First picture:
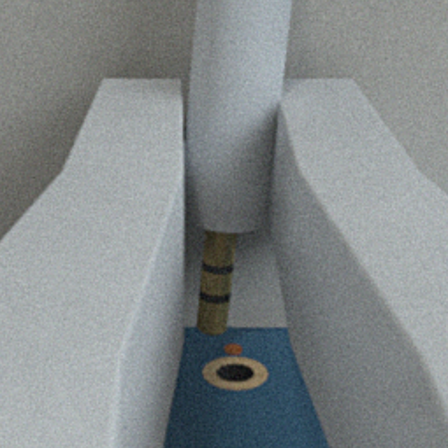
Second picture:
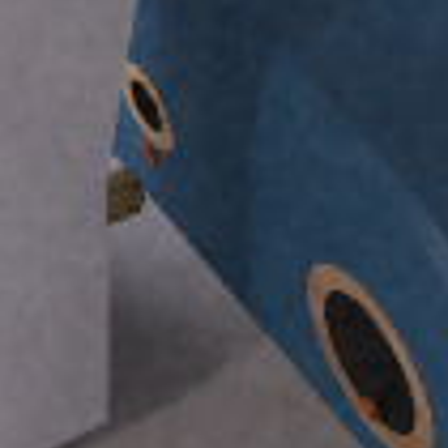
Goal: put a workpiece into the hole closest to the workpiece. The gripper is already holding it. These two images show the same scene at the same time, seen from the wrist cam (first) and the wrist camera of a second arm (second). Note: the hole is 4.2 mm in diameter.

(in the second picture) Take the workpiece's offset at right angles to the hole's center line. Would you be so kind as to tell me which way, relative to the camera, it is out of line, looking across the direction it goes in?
Away from the camera
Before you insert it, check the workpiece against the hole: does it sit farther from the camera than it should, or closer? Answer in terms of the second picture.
Farther
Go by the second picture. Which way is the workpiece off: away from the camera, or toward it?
away
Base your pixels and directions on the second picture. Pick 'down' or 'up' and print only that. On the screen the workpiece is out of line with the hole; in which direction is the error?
down
